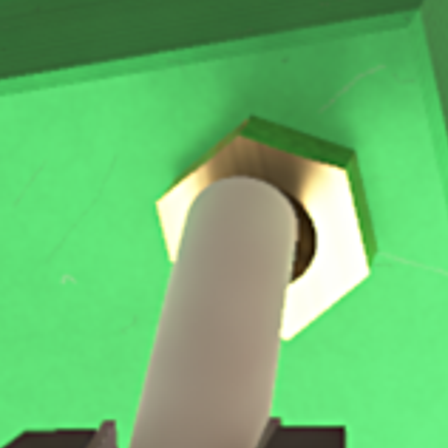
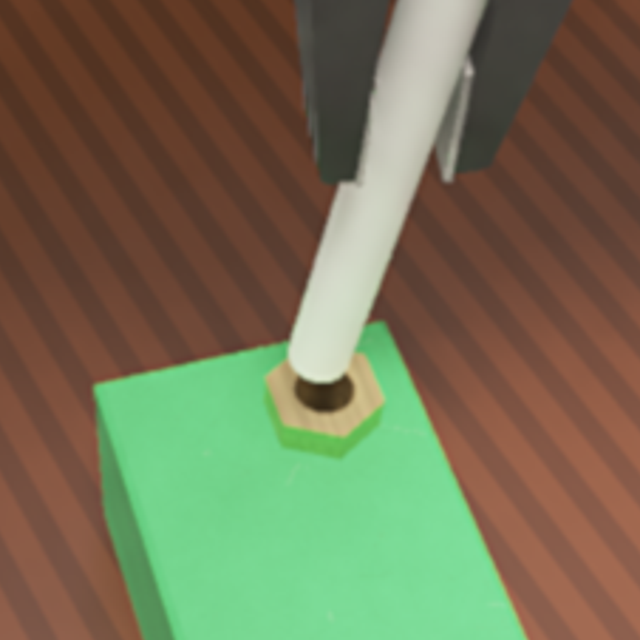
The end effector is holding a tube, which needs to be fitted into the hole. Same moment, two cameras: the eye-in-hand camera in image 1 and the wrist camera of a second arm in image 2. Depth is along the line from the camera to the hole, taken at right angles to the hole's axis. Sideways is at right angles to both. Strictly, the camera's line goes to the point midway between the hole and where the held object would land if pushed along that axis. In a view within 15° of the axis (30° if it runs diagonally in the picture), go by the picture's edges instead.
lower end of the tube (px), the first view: (240, 227)
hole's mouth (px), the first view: (263, 238)
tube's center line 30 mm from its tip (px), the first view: (200, 431)
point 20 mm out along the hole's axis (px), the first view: (207, 338)
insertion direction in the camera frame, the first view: [-0.01, -0.26, 0.97]
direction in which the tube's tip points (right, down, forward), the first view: [-0.12, -0.35, 0.93]
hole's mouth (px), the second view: (324, 389)
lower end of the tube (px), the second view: (319, 355)
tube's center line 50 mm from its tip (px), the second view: (414, 79)
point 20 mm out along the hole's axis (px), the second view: (338, 287)
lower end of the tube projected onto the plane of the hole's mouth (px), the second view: (316, 375)
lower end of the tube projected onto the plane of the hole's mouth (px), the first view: (251, 208)
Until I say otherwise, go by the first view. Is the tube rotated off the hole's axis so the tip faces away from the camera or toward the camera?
toward
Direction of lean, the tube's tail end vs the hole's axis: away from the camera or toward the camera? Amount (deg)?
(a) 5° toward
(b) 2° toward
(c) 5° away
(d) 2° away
d
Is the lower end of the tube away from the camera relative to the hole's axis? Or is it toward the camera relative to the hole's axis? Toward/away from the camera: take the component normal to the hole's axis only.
toward
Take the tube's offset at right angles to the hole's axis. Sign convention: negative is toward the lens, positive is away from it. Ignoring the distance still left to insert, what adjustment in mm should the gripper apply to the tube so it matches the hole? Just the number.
2
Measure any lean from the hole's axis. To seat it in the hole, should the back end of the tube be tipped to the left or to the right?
left
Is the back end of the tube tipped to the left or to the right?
right
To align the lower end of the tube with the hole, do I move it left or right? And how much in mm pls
right, 2 mm
